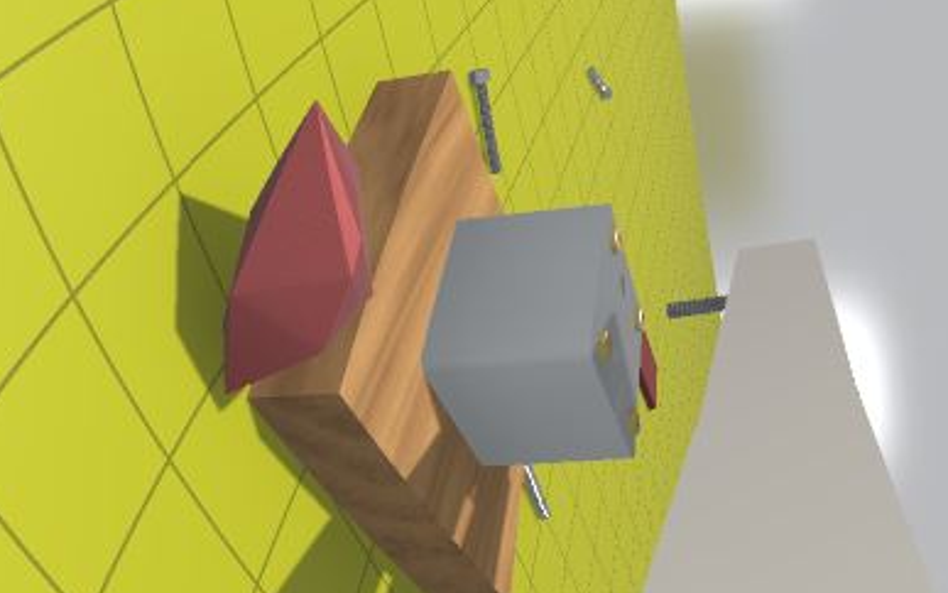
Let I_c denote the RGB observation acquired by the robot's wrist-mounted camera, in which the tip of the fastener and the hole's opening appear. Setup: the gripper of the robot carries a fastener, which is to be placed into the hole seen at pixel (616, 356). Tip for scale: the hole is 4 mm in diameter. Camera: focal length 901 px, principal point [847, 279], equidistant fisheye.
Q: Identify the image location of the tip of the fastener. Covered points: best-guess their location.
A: [667, 311]
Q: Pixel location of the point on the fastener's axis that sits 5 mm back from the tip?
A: [696, 307]
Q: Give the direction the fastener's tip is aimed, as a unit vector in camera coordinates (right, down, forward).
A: [-0.99, 0.14, -0.03]
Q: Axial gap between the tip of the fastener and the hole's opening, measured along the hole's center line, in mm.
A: 9 mm
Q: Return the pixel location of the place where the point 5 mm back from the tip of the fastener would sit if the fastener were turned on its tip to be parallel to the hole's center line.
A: [696, 308]
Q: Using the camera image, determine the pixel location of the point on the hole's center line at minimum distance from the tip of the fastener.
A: [670, 351]
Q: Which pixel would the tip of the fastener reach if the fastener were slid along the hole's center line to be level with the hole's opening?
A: [614, 315]
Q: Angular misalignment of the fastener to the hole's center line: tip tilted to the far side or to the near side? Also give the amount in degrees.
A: Unclear from this view: somewhere between 10 deg to the near side and 24 deg to the far side. I'd look again from closer, or from another side.
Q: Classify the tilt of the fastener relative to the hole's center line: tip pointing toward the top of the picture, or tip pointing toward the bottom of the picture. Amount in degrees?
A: 3 deg down
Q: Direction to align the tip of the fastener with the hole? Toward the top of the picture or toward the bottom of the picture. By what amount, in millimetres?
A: 7 mm down
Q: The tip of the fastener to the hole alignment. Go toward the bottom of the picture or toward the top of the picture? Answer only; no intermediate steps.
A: down
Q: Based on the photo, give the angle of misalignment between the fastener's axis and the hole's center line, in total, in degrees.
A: 3
